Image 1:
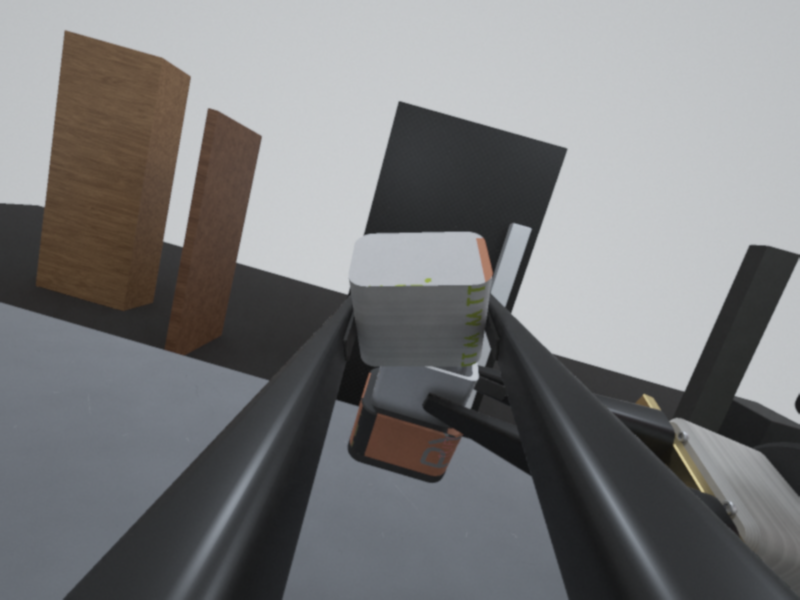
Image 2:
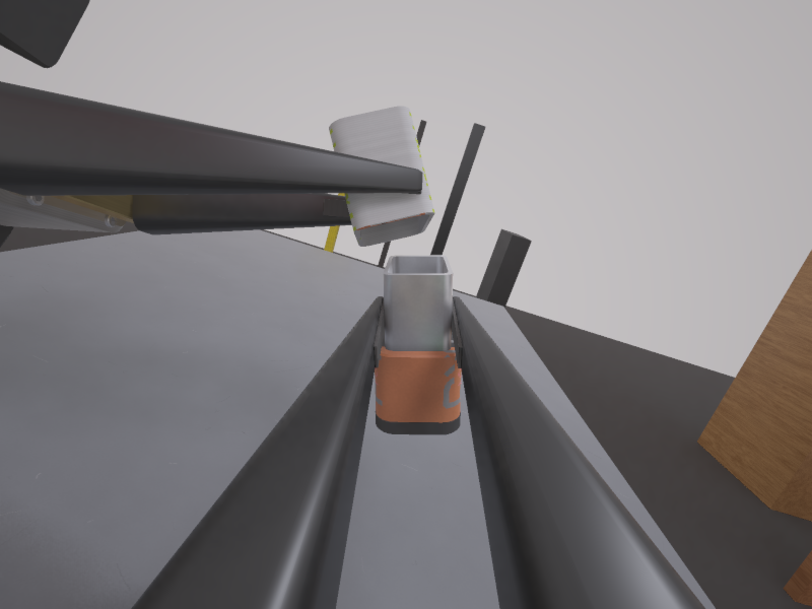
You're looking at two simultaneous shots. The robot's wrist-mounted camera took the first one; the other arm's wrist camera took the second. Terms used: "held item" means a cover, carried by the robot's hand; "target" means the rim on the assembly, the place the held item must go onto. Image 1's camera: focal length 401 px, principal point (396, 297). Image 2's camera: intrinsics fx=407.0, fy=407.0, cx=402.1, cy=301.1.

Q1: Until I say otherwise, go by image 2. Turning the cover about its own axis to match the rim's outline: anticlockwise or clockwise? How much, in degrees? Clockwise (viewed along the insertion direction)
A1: 7.2° clockwise

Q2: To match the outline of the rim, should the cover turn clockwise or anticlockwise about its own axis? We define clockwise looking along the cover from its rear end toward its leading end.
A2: clockwise

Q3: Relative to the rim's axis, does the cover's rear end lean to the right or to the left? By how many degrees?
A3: 13.1° left

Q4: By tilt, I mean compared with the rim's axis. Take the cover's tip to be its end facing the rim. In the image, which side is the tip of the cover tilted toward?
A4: Right

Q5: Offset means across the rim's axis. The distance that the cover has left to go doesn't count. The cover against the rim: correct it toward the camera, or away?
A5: toward the camera

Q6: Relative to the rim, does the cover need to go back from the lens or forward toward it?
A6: Forward toward the lens, 7.6 mm.

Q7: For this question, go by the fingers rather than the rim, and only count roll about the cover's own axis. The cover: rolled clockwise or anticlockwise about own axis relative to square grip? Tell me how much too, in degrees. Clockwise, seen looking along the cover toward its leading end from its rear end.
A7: 0.0°

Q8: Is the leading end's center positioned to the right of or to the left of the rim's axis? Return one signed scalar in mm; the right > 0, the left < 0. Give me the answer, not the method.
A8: -8.5

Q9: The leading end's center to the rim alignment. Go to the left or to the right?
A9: right

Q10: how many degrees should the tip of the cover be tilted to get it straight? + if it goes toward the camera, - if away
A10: -16.0°

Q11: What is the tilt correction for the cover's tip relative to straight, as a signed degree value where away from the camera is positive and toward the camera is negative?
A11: +16.0°

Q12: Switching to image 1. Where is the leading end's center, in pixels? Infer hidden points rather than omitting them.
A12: (420, 337)

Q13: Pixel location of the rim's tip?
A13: (433, 351)

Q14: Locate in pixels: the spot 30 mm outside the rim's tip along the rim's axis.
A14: (458, 283)

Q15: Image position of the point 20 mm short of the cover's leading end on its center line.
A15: (419, 293)

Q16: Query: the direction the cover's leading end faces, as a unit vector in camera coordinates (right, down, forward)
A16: [0.05, 0.76, 0.65]

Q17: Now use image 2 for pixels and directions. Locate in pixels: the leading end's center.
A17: (393, 231)

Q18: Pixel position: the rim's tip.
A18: (417, 263)

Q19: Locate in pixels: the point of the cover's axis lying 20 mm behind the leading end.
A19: (380, 177)

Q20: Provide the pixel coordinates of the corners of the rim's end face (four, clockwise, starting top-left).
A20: (389, 255), (446, 255), (453, 275), (382, 275)

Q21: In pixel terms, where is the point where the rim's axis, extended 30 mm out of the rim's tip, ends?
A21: (418, 172)

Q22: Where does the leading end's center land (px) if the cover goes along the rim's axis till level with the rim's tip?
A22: (393, 260)

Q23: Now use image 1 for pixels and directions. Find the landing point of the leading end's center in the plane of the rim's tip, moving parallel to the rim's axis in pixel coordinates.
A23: (412, 359)
